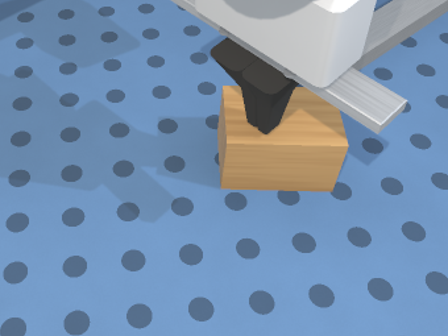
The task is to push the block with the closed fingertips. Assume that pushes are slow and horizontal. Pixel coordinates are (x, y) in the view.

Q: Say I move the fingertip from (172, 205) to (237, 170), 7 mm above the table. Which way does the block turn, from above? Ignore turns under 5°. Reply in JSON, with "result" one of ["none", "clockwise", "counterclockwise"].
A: {"result": "none"}

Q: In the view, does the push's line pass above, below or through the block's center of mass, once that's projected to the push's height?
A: Through it

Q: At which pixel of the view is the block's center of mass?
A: (277, 138)

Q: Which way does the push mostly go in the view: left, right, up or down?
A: right
